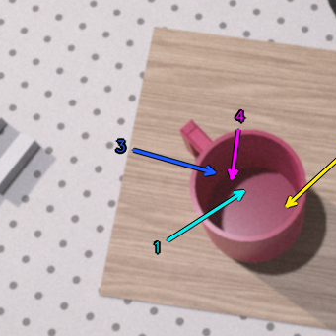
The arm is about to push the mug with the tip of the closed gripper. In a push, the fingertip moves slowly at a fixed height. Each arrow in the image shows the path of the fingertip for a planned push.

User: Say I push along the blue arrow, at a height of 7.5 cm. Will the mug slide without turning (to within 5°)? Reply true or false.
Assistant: true

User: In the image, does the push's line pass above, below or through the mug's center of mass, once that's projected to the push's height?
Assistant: Through it

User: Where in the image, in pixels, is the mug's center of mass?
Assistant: (246, 196)

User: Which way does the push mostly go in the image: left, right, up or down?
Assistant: right

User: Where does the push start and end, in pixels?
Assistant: From (134, 150) to (214, 172)
